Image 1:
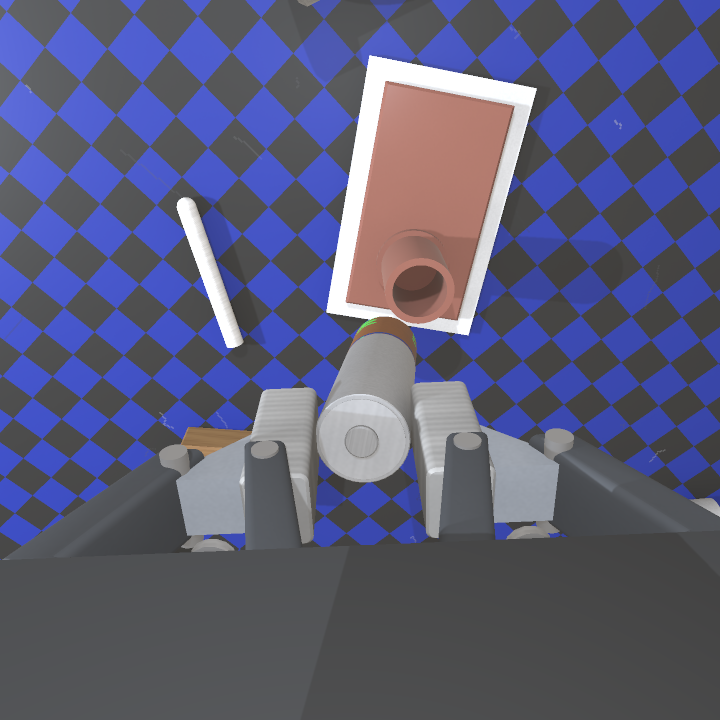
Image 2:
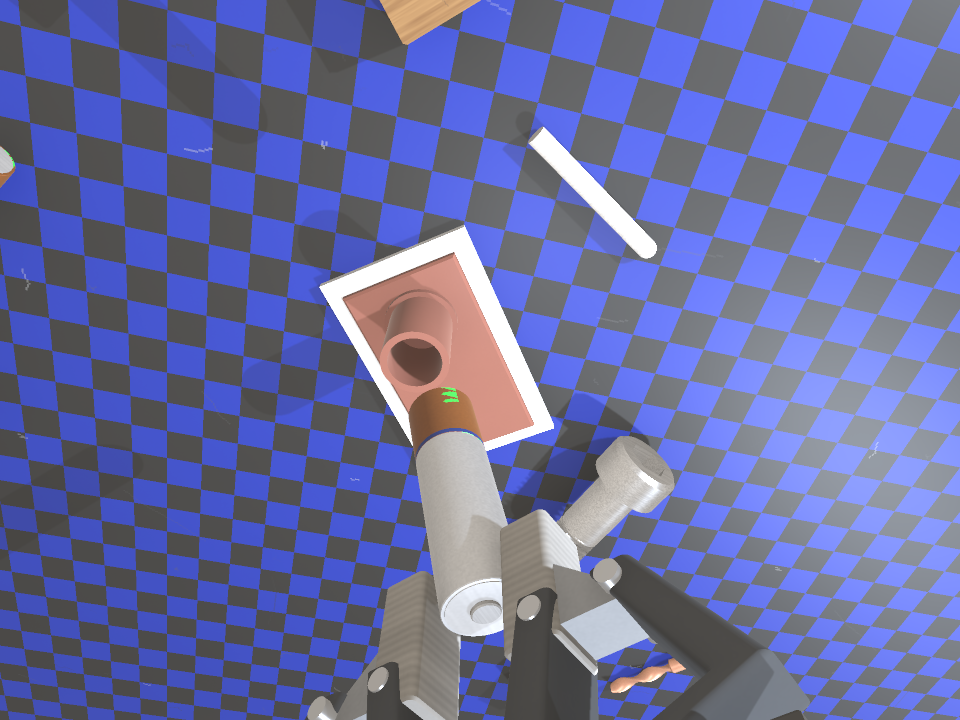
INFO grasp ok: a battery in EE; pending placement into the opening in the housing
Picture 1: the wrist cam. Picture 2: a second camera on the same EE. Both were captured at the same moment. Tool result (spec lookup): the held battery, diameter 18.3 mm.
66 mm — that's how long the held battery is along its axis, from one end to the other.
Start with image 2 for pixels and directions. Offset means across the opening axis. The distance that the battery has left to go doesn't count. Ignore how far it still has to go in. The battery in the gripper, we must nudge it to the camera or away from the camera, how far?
Away from the camera, 10.3 mm.
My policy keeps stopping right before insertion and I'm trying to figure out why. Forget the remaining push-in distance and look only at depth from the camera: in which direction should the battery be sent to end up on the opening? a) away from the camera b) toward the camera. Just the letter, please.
a
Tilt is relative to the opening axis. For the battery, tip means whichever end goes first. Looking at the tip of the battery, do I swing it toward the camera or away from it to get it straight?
Away
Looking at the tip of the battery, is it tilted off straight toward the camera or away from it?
Toward
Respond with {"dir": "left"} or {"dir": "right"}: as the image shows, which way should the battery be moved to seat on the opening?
{"dir": "left"}
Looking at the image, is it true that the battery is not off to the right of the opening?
No
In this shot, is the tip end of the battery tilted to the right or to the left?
It's tilted to the left.
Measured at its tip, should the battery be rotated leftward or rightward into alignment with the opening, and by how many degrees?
Rightward, 11.2°
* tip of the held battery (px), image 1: [384, 347]
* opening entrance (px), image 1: [419, 291]
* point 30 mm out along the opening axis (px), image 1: [429, 325]
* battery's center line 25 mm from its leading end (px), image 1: [378, 374]
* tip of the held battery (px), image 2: [440, 413]
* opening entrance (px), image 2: [414, 362]
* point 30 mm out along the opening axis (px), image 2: [406, 411]
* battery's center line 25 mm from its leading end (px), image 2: [454, 473]
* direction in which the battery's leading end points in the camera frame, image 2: [-0.19, -0.54, 0.82]
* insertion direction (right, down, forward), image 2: [0.00, -0.49, 0.87]
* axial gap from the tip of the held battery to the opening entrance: 43.7 mm
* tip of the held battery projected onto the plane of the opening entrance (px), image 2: [447, 340]
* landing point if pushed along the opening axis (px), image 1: [378, 294]
